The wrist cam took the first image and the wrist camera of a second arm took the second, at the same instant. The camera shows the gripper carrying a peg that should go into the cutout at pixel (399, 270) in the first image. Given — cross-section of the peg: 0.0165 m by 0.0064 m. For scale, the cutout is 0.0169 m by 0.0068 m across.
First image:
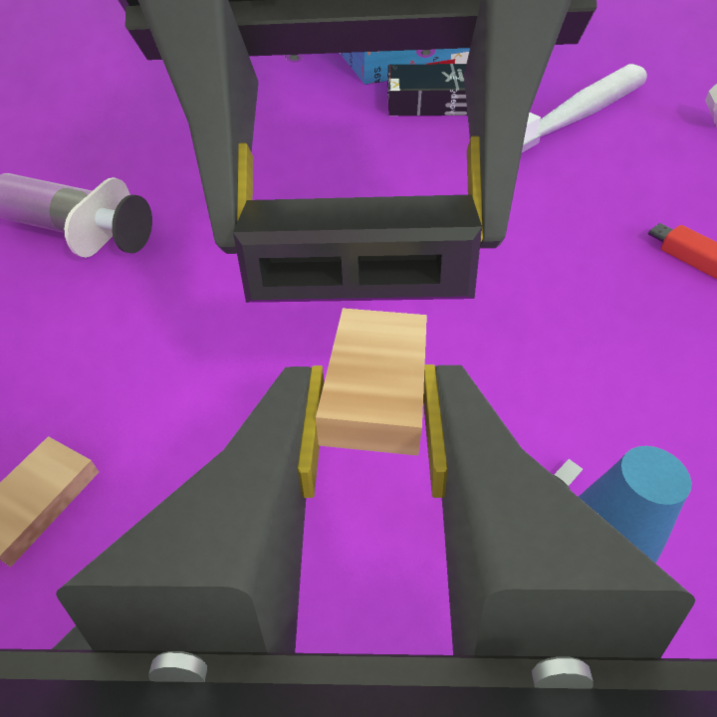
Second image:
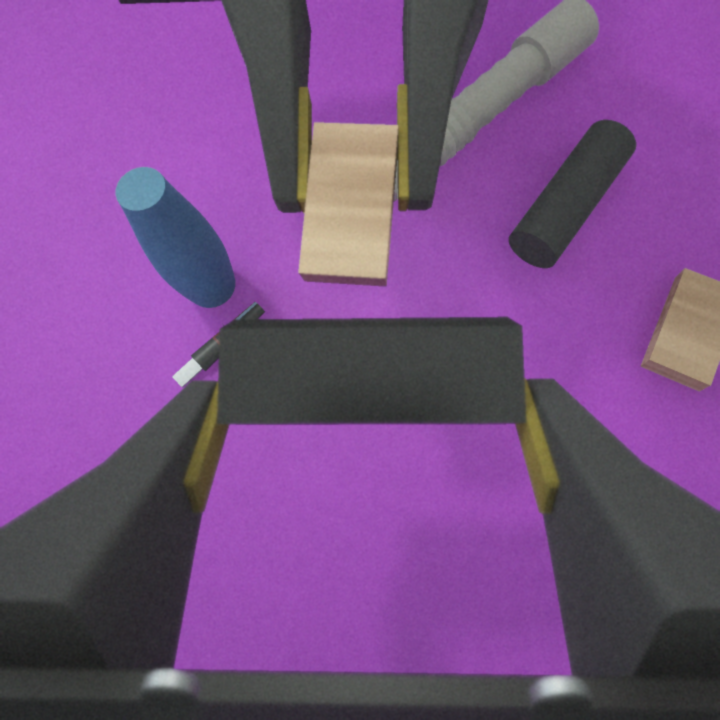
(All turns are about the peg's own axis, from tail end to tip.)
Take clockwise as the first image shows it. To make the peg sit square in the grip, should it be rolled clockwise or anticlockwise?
anticlockwise

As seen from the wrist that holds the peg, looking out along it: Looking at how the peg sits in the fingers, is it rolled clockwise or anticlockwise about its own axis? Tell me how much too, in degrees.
clockwise, 3°
